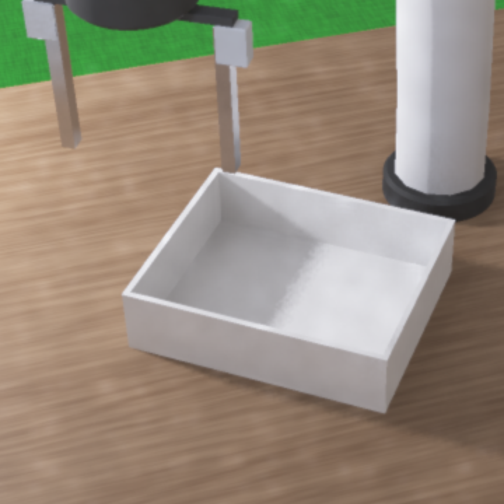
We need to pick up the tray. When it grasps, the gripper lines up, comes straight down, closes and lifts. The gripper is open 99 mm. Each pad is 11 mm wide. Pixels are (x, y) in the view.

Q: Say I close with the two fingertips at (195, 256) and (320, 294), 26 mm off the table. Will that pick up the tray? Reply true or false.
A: false
